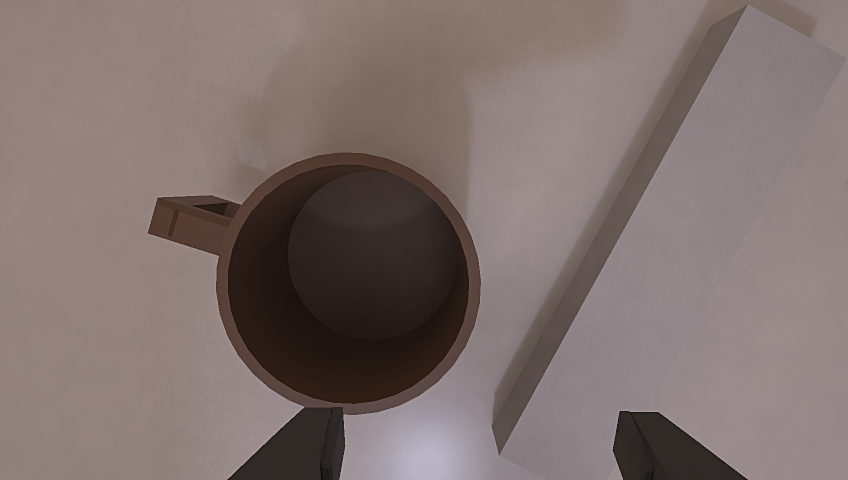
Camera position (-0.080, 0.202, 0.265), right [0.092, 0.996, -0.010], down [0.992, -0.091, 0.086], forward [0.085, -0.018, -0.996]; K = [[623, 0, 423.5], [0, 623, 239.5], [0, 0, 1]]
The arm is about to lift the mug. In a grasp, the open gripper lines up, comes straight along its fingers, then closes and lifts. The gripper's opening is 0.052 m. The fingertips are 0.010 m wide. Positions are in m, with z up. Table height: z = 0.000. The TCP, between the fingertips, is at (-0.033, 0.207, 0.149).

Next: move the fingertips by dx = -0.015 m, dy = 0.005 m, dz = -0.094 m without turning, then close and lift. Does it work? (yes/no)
yes

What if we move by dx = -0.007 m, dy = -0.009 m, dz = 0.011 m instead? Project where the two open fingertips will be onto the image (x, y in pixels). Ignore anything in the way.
(278, 413) and (576, 417)
